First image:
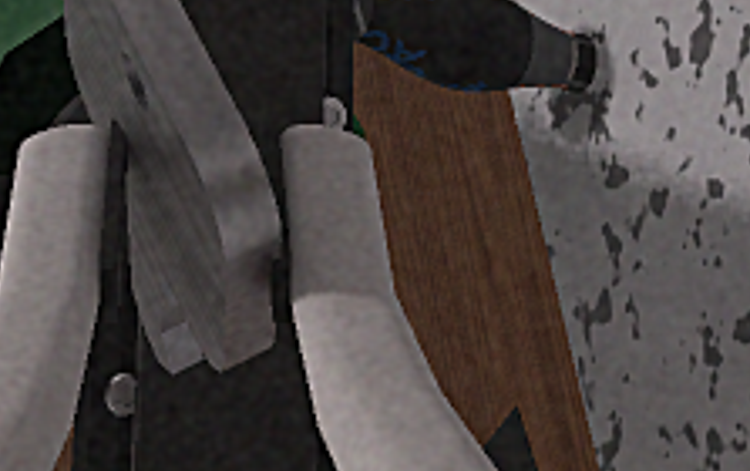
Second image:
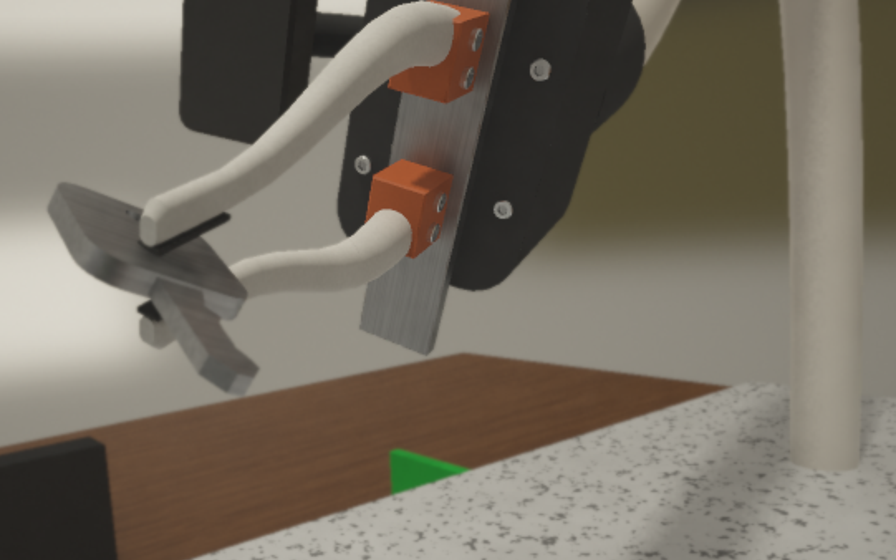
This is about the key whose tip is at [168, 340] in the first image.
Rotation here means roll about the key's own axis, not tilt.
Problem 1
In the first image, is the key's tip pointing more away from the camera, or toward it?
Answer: Away

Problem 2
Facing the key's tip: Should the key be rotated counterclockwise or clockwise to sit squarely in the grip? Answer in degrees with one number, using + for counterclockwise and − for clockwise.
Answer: 25.7

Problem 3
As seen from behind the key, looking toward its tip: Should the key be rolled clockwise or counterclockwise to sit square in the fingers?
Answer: Clockwise

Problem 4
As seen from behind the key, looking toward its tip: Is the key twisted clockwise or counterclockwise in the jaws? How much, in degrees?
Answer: Counterclockwise, 25.7 degrees
